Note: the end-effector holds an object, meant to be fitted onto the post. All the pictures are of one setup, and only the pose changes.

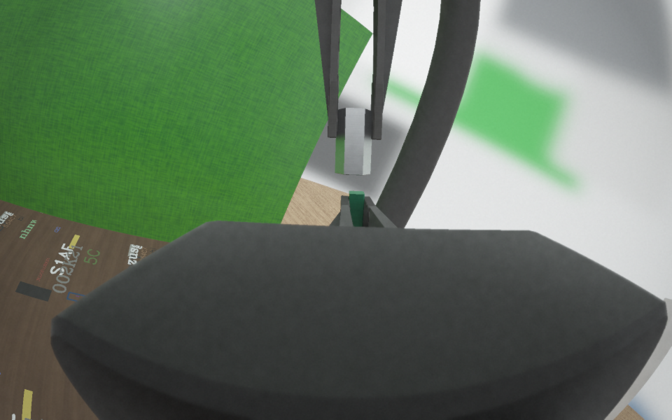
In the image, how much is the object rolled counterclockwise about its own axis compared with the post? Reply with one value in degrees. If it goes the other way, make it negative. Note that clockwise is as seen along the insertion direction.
0
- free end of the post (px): [356, 192]
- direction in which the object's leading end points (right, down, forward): [-0.03, 0.97, 0.23]

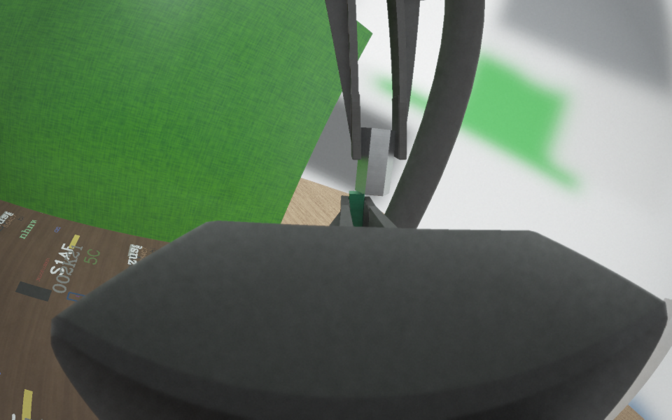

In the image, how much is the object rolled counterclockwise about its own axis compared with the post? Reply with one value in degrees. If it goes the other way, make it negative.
0
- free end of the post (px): [356, 192]
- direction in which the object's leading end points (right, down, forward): [-0.08, 0.95, 0.30]

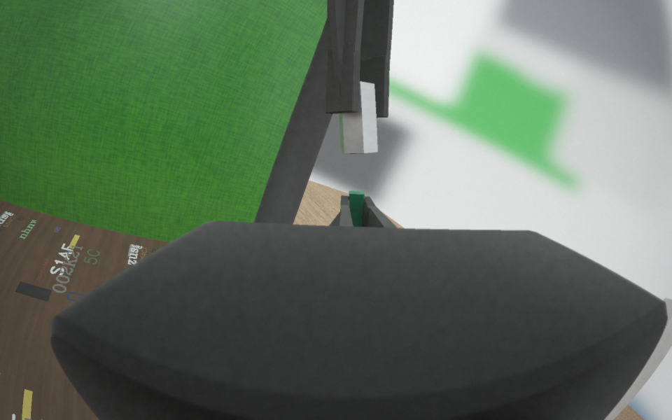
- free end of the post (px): [356, 192]
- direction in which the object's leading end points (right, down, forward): [0.05, 0.96, 0.27]

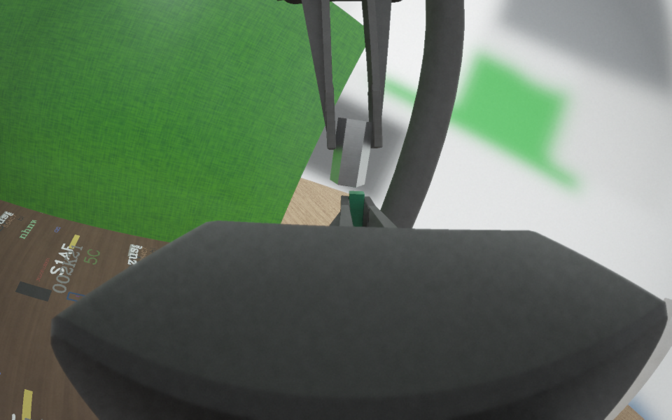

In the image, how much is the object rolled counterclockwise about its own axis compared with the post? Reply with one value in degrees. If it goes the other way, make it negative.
-1
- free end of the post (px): [356, 192]
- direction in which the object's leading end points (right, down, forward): [-0.14, 0.93, 0.35]

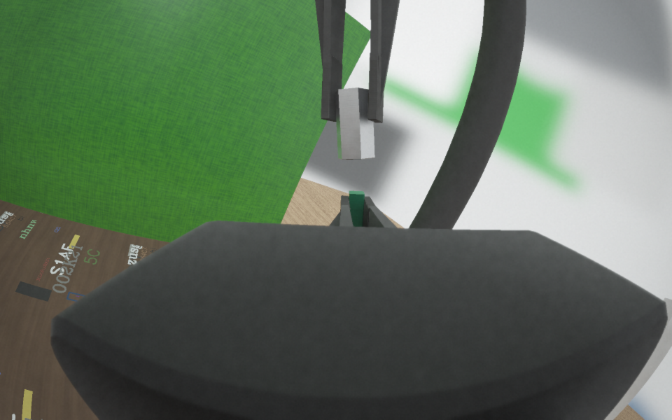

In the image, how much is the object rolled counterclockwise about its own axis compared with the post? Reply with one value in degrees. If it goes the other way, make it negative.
-18
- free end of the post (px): [356, 192]
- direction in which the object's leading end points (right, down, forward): [0.05, 0.96, 0.27]

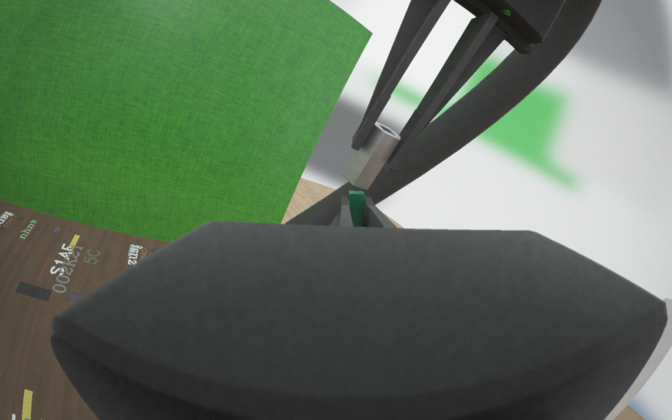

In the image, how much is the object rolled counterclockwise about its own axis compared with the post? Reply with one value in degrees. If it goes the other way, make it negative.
19
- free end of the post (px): [356, 192]
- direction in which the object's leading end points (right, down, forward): [-0.46, 0.73, 0.52]

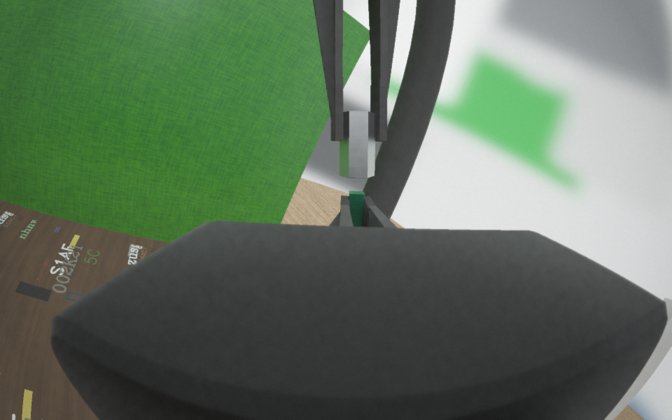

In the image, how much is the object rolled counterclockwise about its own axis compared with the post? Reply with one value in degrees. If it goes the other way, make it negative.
1
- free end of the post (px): [356, 192]
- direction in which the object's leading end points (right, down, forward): [0.00, 0.96, 0.27]

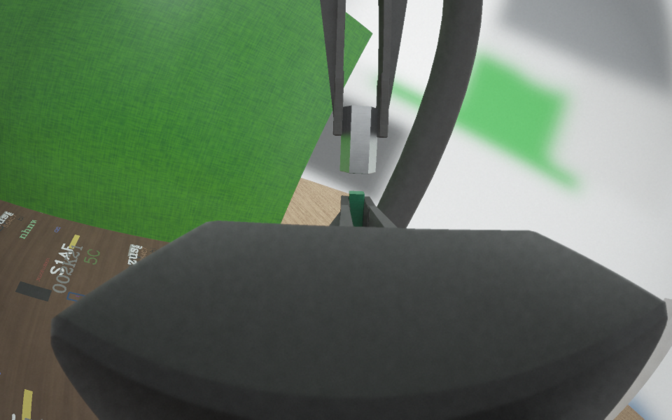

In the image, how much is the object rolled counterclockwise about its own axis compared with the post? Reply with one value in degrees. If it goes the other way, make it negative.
0
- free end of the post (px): [356, 192]
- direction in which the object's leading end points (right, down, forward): [-0.04, 0.96, 0.27]
